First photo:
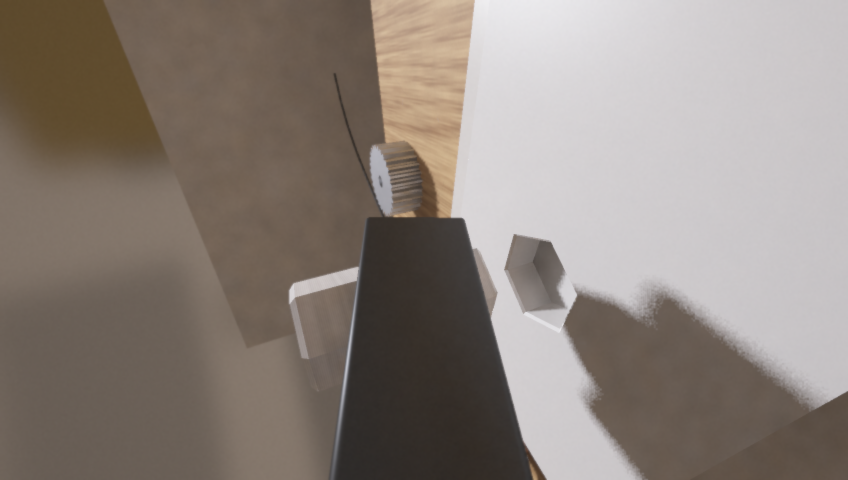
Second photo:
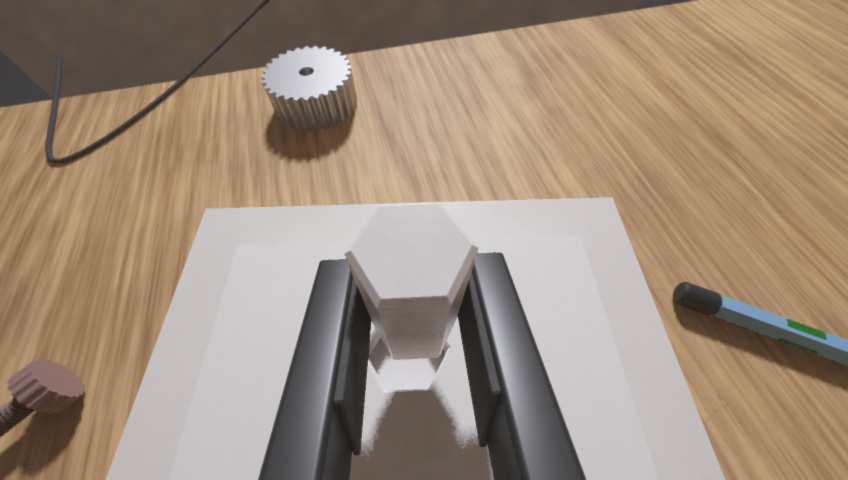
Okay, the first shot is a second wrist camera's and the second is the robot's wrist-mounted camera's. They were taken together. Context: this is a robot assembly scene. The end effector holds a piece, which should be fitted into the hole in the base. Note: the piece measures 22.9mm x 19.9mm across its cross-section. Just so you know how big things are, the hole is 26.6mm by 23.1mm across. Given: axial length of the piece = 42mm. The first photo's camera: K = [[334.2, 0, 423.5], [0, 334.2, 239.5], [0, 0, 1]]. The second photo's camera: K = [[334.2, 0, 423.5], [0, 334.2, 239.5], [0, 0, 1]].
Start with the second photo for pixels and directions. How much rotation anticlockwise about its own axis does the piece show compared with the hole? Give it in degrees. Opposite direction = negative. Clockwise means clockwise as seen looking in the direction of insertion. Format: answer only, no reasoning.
1.4
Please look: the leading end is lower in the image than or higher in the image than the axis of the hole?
higher
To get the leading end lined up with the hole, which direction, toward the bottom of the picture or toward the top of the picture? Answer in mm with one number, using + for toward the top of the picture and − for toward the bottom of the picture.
-3.4
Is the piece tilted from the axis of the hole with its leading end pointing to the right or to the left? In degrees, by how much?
left, 0.9°
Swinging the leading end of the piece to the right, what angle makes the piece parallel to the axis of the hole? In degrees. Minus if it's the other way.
0.9
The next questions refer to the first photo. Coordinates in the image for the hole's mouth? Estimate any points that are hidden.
(535, 281)
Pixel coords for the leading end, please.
(474, 282)
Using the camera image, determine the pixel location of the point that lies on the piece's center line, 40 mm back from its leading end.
(308, 333)
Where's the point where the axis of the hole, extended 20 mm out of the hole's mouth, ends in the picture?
(470, 303)
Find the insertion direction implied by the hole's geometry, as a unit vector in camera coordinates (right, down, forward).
[0.91, -0.23, 0.34]
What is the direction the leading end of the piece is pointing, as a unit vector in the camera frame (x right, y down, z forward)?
[0.91, -0.22, 0.35]
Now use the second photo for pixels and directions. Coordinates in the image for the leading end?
(414, 322)
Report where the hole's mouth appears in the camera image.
(406, 349)
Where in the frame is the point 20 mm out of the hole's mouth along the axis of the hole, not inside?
(402, 331)
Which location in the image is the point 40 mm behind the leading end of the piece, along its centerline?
(411, 252)
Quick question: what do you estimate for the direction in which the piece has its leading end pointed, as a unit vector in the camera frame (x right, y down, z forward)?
[-0.01, 0.51, 0.86]
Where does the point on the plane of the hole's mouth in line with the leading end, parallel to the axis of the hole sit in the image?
(416, 338)
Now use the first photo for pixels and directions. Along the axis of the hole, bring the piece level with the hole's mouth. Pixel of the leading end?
(530, 264)
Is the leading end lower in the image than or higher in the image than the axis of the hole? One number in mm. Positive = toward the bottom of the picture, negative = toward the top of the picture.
-4.6
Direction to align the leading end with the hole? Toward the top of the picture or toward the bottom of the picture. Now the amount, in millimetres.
down, 4.6 mm
